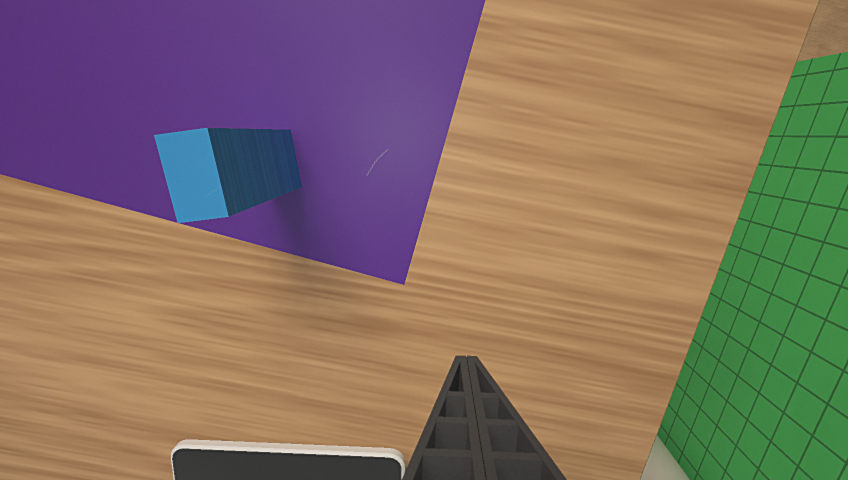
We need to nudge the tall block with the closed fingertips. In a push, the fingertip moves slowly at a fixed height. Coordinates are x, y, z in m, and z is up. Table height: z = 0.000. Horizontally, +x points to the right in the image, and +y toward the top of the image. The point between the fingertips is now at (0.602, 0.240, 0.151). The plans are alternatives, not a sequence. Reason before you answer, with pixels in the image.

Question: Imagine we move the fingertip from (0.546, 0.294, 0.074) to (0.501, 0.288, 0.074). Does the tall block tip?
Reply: Center of mass: (245, 167)
Path: (319, 158) to (215, 171)
The push is 0.074 m up, and the edge of the base is 0.010 m past the center of mass.
Tipping takes table friction over about 0.1, and most tables have more.
Answer: Yes.

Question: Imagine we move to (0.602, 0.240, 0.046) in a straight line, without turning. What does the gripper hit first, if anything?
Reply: Path of the gripper's tip: (464, 380) to (451, 263)
Height above the table: 0.151 m to 0.046 m
Nothing is in the way.
Answer: Nothing

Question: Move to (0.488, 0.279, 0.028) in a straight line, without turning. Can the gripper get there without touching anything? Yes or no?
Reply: Path of the gripper's tip: (464, 380) to (234, 180)
Height above the table: 0.151 m to 0.028 m
After 0.118 m, a finger hits the tall block at (228, 216).
Answer: No
